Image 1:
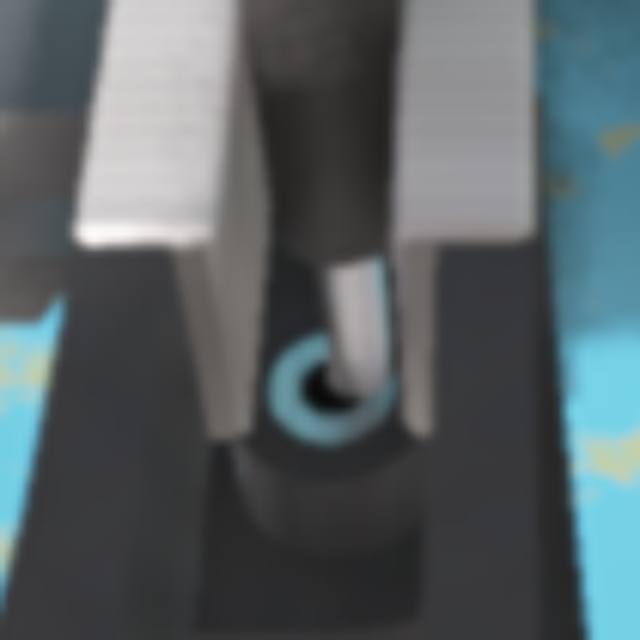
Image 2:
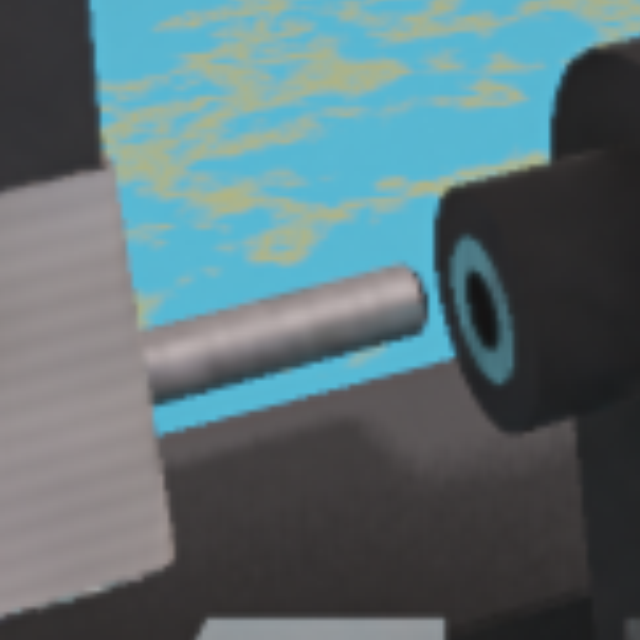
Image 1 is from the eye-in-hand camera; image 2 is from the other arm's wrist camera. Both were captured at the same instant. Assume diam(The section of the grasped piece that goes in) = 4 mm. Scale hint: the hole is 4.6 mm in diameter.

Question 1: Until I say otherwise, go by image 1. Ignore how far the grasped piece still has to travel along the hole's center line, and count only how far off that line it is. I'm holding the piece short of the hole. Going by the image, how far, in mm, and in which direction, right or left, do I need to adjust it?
1.9 mm, left
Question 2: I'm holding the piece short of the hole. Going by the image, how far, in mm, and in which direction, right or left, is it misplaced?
1.9 mm, right
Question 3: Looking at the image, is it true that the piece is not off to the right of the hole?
No
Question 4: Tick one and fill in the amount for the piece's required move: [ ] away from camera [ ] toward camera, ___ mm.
Away from camera, 1.1 mm
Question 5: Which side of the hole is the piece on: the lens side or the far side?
the lens side
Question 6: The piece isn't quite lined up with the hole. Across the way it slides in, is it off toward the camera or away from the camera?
toward
